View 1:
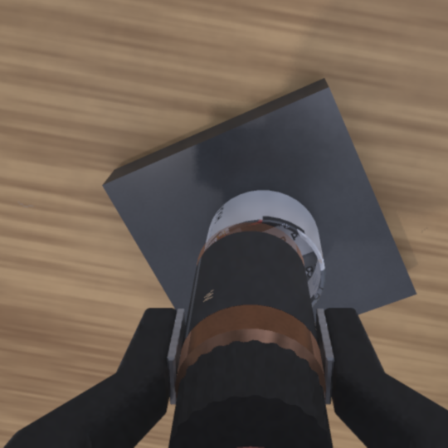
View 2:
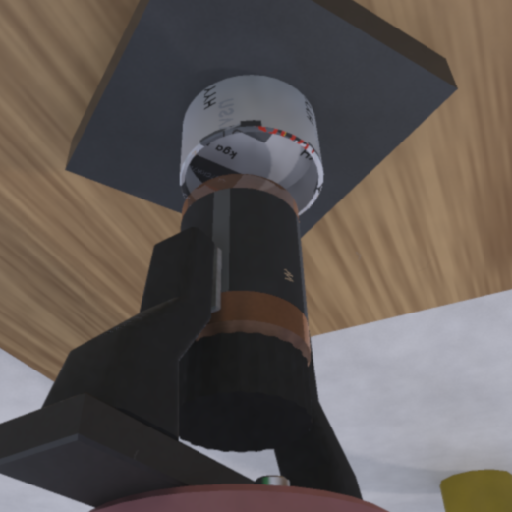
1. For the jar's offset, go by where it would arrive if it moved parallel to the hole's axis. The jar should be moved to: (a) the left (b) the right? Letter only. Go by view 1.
b
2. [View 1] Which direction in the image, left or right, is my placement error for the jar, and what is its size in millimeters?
Left, 3.4 mm
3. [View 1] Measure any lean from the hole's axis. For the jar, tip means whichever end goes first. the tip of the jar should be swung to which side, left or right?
right
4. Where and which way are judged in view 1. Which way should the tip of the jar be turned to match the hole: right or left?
Right
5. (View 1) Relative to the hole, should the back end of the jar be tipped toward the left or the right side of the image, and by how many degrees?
Toward the left side, 2.1 degrees
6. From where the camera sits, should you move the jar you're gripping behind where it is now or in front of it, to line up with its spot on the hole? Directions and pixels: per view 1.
Behind
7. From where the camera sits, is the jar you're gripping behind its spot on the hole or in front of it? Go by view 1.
In front
